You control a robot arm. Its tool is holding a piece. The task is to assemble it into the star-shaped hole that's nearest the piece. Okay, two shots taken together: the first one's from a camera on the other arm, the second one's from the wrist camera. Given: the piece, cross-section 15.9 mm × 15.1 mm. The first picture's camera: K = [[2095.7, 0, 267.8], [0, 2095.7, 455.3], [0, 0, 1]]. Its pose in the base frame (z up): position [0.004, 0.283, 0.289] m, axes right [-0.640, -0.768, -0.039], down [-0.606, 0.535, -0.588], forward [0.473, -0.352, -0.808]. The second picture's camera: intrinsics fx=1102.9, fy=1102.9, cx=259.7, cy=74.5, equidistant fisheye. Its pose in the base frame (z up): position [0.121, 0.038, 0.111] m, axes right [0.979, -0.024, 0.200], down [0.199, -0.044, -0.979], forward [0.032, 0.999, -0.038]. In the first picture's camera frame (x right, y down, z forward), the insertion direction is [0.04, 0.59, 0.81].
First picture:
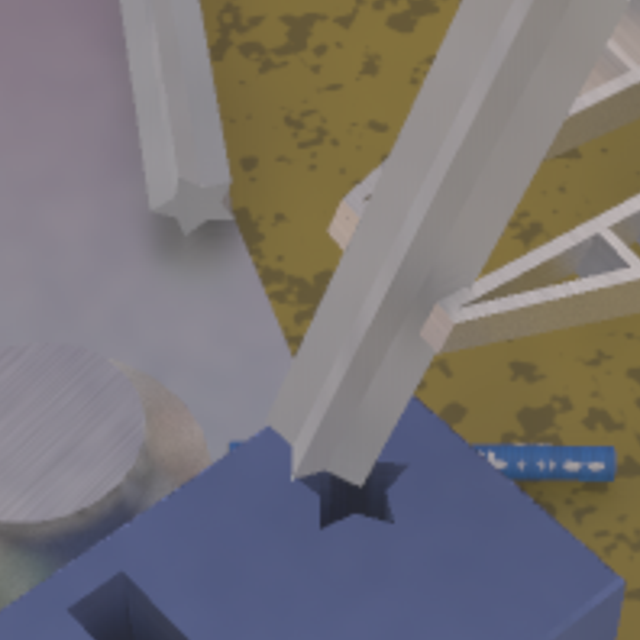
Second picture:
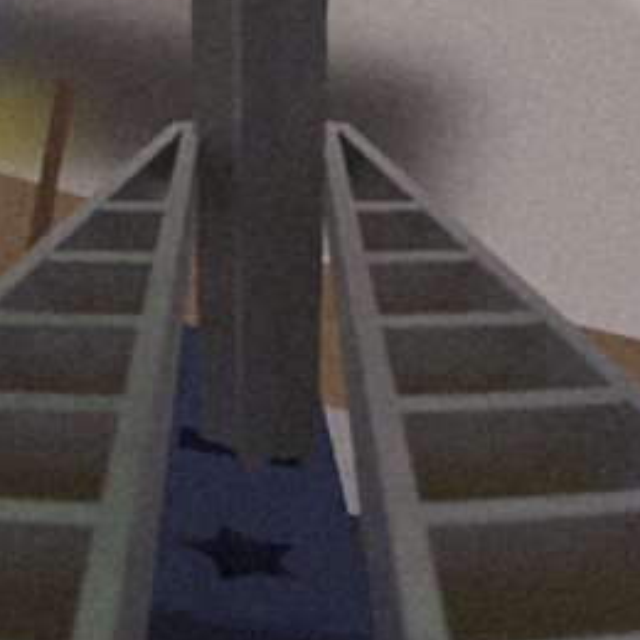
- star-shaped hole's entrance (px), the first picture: [352, 484]
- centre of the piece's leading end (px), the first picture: [322, 442]
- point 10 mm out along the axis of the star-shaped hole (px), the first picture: [351, 443]
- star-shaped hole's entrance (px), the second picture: [243, 554]
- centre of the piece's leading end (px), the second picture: [264, 437]
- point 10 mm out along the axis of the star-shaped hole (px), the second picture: [258, 487]
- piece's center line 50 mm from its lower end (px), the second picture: [265, 73]
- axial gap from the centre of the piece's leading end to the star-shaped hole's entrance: 15.0 mm
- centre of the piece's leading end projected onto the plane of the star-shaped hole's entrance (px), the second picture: [242, 536]
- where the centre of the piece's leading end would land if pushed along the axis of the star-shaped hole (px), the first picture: [324, 505]
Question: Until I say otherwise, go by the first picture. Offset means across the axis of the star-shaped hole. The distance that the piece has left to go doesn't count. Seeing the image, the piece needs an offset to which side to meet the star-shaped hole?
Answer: The right
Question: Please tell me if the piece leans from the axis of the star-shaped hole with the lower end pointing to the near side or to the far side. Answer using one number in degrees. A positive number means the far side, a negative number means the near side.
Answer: 0
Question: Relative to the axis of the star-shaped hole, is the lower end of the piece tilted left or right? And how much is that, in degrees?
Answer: left, 18 degrees
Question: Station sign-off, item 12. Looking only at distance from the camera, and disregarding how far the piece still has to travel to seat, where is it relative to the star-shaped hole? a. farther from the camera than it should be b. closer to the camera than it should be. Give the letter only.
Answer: b
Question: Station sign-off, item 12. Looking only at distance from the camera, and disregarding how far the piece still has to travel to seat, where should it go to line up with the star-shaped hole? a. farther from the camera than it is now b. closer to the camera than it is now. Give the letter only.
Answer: a
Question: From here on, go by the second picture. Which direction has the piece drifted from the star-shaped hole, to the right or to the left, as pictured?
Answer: It has drifted to the left.
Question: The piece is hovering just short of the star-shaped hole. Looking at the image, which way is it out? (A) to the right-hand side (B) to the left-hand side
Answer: B
